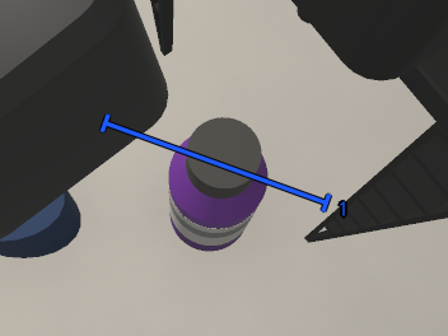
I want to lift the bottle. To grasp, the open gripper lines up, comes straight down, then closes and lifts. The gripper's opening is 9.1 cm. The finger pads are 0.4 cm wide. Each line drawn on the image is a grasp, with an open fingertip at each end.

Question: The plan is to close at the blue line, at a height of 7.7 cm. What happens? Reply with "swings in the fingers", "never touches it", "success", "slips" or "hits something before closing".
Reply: success
